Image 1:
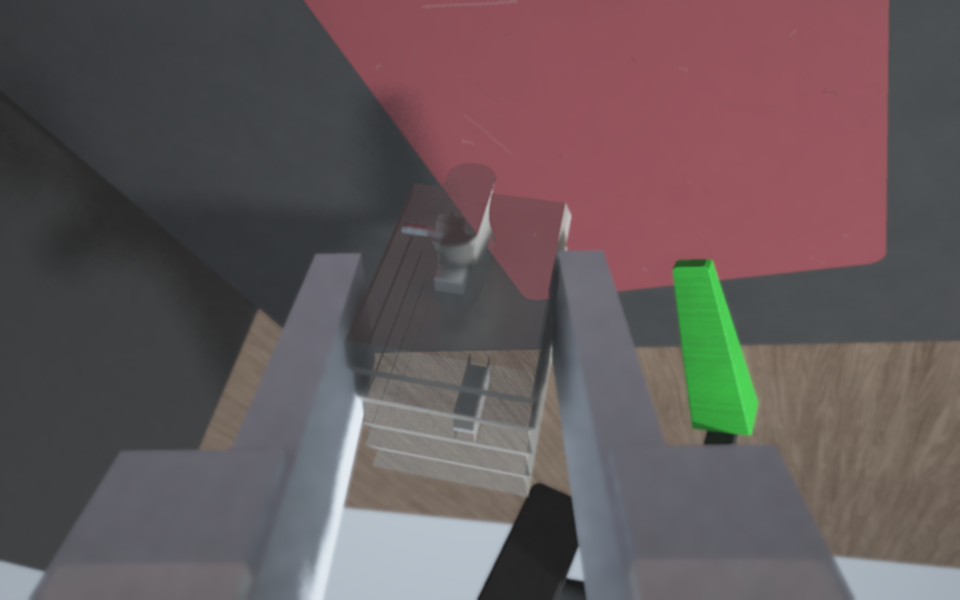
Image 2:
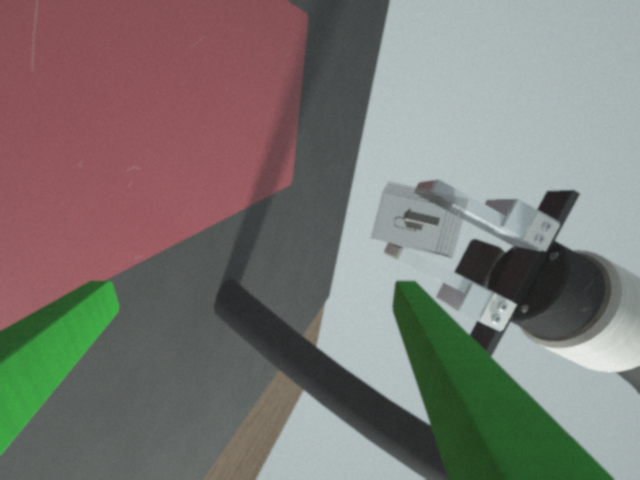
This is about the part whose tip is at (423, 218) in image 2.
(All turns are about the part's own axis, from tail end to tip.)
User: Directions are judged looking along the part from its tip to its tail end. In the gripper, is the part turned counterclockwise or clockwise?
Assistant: counterclockwise
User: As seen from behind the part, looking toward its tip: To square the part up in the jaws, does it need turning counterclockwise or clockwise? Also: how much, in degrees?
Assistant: 12° counterclockwise
